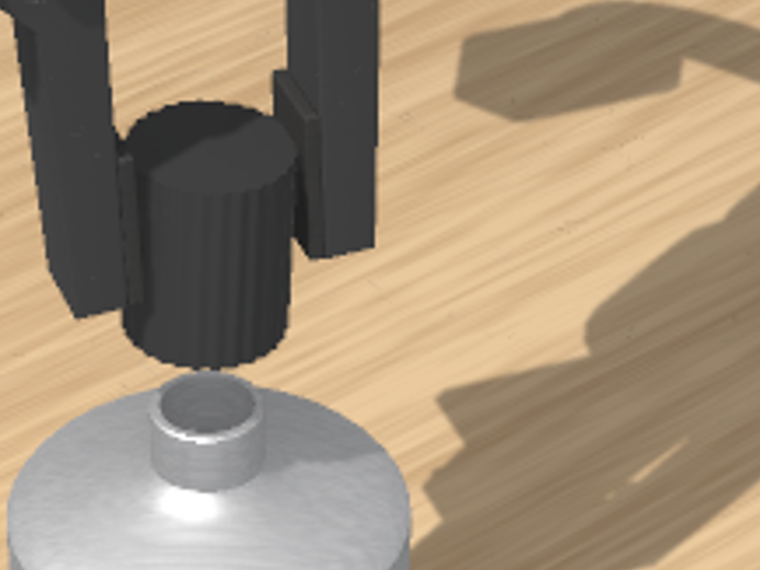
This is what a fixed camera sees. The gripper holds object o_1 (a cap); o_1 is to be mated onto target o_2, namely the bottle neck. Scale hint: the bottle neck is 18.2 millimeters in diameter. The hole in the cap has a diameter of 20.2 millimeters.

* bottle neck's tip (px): [207, 404]
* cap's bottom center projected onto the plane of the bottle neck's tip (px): [206, 403]
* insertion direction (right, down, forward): [-0.04, 0.78, 0.63]
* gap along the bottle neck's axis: 16.1 mm
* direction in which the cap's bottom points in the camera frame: [-0.08, 0.79, 0.61]
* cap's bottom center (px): [204, 321]
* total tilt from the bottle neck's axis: 2.6°
